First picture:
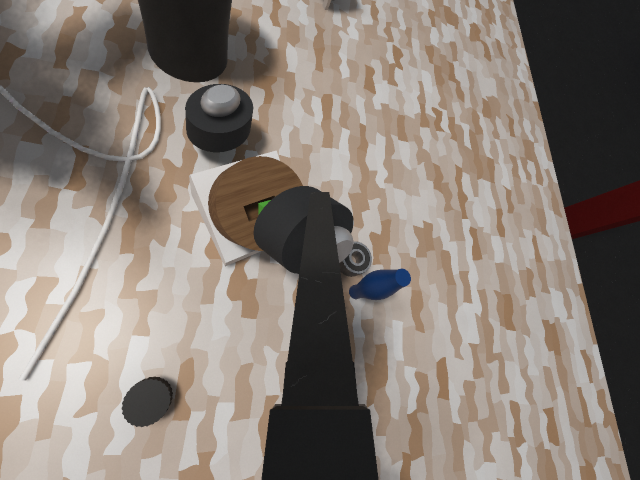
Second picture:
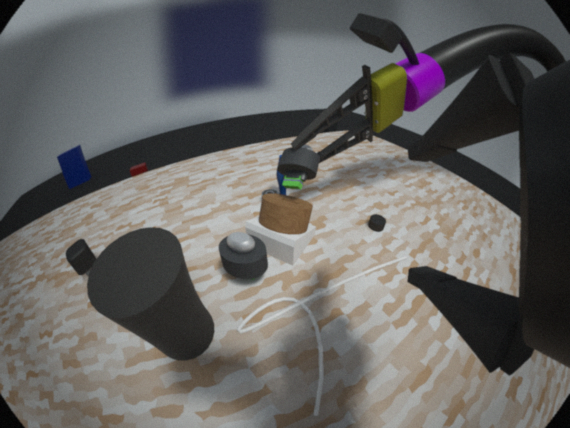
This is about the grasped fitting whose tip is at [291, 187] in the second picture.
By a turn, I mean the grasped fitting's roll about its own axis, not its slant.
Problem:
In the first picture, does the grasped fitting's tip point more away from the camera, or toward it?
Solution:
away
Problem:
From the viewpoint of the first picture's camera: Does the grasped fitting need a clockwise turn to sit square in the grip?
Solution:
no
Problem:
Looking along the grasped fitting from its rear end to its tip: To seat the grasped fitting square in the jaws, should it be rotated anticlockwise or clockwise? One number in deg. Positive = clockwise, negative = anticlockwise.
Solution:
-8
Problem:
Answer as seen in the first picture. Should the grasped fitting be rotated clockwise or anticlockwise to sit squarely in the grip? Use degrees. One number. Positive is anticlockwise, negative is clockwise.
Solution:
8
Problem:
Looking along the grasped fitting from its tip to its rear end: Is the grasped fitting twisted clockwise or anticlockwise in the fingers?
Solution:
anticlockwise
